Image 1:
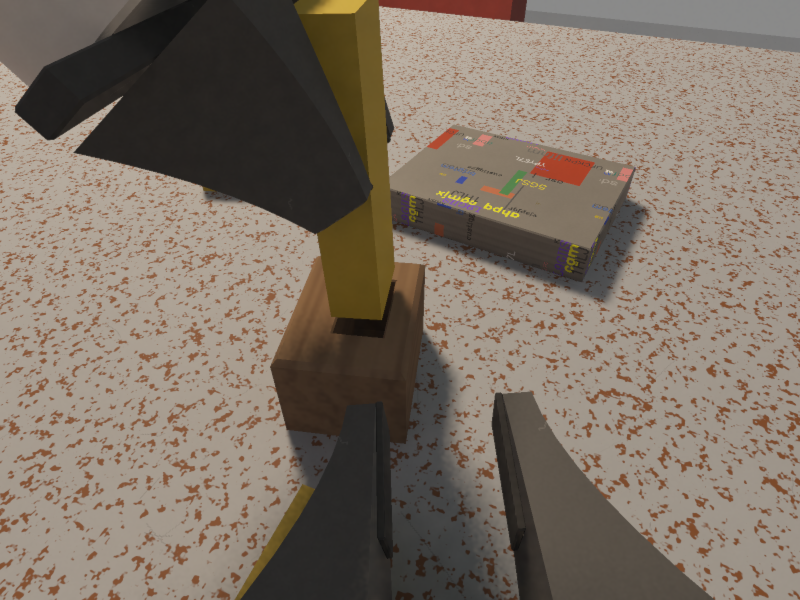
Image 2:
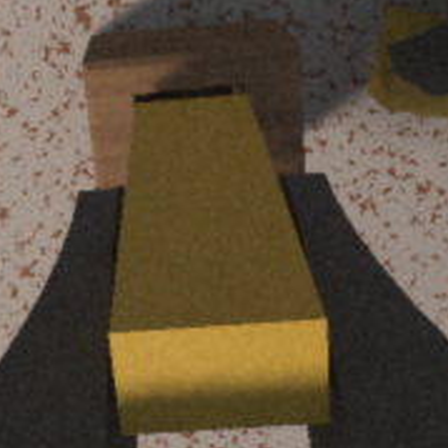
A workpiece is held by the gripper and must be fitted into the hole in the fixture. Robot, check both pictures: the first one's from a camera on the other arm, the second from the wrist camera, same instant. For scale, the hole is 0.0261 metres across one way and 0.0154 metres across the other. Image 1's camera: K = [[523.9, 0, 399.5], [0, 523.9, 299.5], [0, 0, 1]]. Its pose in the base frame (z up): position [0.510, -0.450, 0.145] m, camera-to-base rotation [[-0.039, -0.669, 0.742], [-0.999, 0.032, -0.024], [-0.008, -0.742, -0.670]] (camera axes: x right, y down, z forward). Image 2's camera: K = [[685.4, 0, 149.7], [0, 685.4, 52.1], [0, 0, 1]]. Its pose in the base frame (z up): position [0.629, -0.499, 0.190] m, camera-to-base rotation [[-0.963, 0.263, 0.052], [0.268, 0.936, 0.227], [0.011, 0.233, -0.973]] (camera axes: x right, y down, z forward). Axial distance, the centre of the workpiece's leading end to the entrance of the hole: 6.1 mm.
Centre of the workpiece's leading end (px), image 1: (364, 290)
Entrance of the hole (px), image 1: (365, 305)
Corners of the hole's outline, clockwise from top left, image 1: (350, 277), (395, 280), (383, 336), (332, 332)
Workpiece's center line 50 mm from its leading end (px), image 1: (347, 133)
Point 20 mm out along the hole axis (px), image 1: (362, 254)
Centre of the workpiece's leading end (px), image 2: (193, 129)
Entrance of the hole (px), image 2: (191, 120)
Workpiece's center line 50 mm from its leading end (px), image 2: (206, 247)
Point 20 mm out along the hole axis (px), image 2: (198, 151)
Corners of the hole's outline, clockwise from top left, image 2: (134, 95), (243, 85), (247, 145), (140, 155)
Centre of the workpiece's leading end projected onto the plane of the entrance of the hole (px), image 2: (191, 120)
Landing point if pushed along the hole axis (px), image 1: (365, 305)
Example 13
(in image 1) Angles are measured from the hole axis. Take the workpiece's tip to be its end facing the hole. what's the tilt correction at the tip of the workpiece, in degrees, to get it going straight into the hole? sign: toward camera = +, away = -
-2°
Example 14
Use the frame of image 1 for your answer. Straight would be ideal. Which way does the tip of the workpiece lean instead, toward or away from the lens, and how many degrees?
Toward the lens, 2°
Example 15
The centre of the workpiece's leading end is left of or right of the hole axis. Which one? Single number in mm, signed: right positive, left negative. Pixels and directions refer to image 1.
0
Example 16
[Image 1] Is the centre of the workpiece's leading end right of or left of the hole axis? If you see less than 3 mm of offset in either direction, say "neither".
neither
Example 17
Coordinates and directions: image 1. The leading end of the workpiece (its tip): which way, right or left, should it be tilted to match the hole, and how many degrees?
Left, 2°
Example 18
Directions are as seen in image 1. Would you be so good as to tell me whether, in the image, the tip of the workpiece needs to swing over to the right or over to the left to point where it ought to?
It needs to swing 2° over to the left.
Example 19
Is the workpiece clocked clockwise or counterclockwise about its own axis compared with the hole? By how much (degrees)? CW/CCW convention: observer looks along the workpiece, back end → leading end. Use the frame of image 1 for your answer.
0°
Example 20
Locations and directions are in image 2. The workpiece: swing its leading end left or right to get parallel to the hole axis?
Left
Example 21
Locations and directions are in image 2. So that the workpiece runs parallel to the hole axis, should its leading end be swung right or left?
Left
